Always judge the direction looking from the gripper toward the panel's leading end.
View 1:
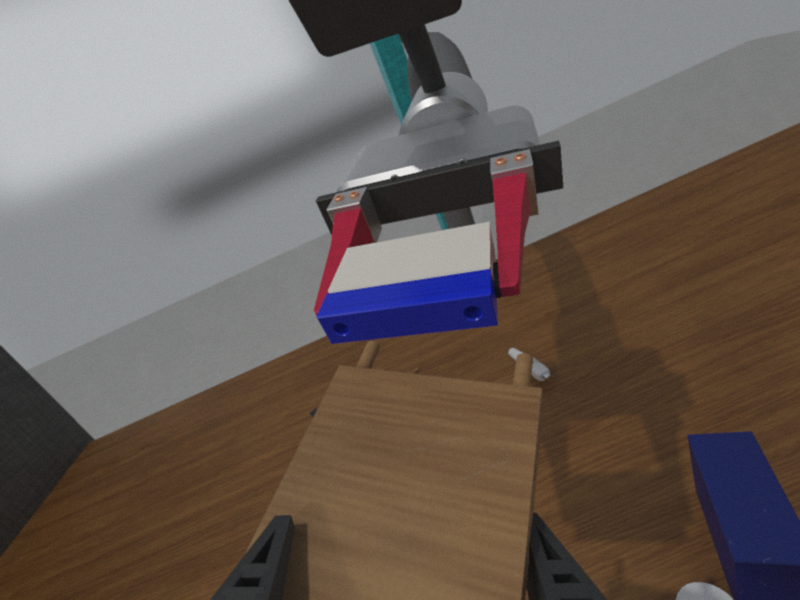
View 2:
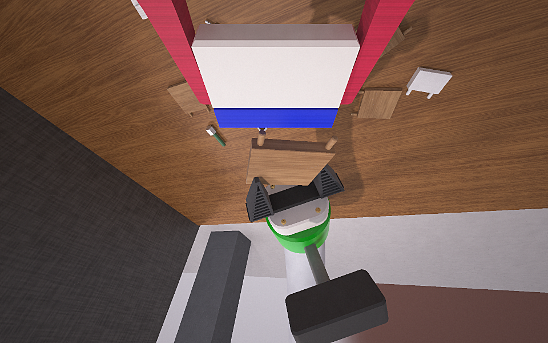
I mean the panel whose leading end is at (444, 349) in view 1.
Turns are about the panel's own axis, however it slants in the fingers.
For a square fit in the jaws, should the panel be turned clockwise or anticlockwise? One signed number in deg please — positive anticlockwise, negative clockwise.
-15
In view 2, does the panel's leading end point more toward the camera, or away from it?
toward
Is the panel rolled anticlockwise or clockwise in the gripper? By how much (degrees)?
15 degrees anticlockwise
